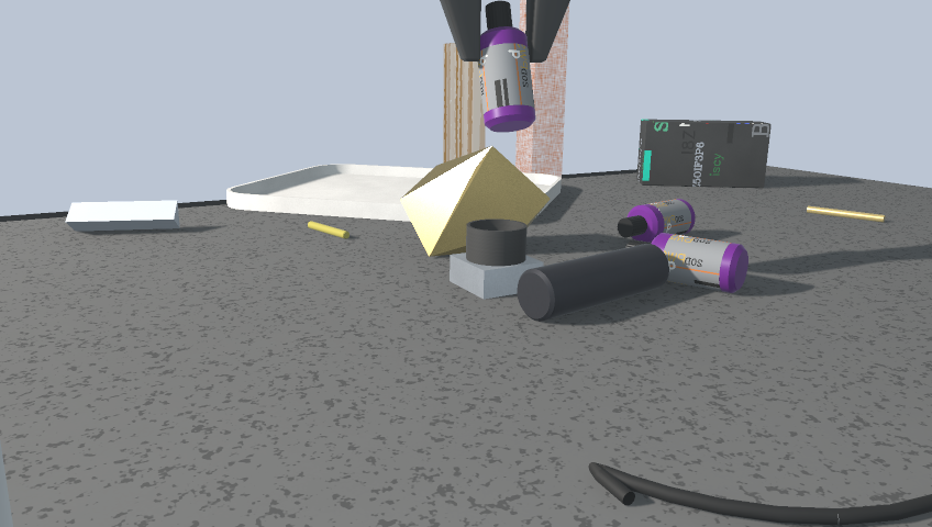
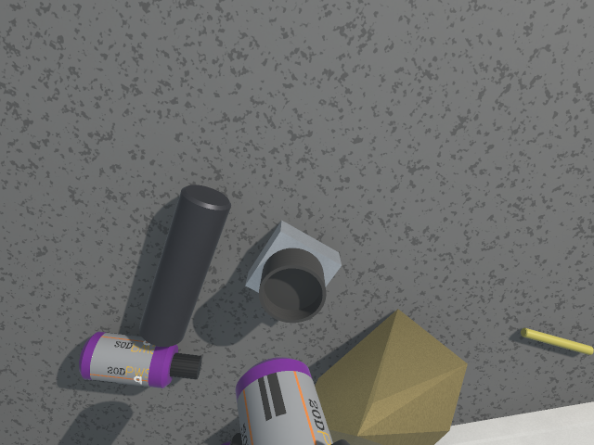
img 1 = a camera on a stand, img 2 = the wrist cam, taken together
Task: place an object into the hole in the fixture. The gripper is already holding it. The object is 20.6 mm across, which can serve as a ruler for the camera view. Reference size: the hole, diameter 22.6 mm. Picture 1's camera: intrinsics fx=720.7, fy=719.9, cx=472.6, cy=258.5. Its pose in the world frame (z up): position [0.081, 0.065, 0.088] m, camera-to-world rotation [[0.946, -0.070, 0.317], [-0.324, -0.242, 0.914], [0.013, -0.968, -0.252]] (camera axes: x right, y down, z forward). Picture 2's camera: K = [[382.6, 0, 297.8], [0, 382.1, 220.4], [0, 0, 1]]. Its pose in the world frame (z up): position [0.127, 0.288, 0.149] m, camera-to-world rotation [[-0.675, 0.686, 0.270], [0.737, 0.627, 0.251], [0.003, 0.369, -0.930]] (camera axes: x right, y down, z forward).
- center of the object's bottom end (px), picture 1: (510, 126)
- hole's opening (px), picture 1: (496, 224)
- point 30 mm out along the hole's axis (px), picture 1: (498, 152)
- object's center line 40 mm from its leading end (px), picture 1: (500, 29)
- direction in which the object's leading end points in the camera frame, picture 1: [0.10, 0.99, -0.08]
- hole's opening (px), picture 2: (292, 295)
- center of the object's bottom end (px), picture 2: (271, 376)
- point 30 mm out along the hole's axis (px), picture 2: (291, 349)
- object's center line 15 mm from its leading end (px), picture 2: (284, 430)
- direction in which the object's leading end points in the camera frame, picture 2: [-0.26, -0.56, 0.79]
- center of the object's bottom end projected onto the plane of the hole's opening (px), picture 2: (278, 295)
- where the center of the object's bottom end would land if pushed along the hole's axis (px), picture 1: (508, 226)

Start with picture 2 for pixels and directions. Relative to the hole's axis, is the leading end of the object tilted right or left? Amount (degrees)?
left, 15.5 degrees

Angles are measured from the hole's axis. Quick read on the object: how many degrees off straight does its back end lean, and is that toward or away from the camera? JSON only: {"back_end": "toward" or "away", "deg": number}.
{"back_end": "away", "deg": 13.0}

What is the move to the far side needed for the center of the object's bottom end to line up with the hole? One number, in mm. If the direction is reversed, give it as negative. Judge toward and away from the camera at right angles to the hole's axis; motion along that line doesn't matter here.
-0.5

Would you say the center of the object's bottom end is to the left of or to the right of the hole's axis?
left
